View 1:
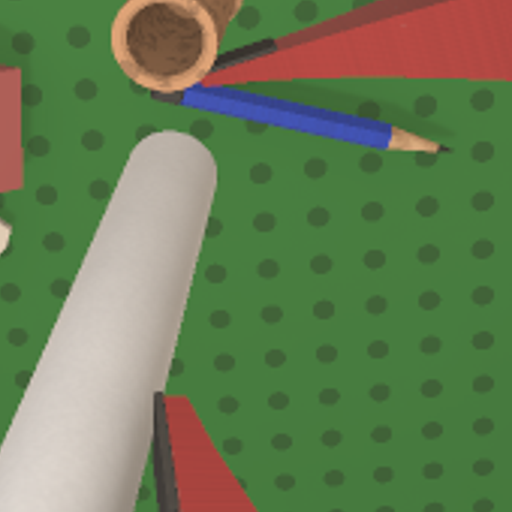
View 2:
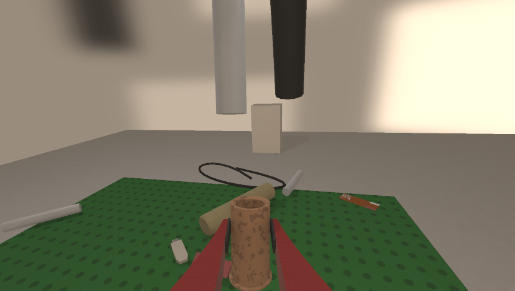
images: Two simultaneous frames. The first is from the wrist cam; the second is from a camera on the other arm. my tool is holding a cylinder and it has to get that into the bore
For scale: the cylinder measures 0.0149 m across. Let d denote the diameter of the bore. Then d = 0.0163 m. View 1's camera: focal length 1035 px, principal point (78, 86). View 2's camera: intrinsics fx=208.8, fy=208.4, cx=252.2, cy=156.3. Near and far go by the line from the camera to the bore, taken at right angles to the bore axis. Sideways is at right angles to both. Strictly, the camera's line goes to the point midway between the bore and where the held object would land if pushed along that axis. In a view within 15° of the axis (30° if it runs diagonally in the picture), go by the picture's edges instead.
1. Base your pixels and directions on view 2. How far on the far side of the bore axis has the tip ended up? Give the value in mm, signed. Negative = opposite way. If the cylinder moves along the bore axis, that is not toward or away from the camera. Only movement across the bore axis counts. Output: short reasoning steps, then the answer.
View 2: tip at (231, 113), bore at (250, 202)
View 1: tip at (172, 172), bore at (163, 41)
Let g be the gap along the axis, d the offset away from view 2's camera, and s the offset to the right in view 2
s ≈ -9.4 mm
In view 2 it looks 43.0 mm out along the axis: 0.94 g + 0.35 d + 0.01 s = 43.0
In view 1 it looks 11.4 mm across the axis (right is positive): -0.66 d - 0.75 s = 11.4
Solving: g = 48.3 mm, d = -6.6 mm
=> -6.6
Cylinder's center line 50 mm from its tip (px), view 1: (109, 353)
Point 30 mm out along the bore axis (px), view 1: (136, 93)
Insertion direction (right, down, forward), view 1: [0.24, -0.35, 0.90]
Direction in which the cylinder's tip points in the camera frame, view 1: [0.23, -0.37, 0.90]
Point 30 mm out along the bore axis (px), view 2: (250, 149)
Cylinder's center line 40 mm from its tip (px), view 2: (229, 26)
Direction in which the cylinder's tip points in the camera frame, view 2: [0.02, 0.99, 0.14]
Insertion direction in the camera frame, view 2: [0.00, 0.99, 0.14]
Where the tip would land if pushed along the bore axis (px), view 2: (233, 207)
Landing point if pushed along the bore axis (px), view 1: (209, 72)
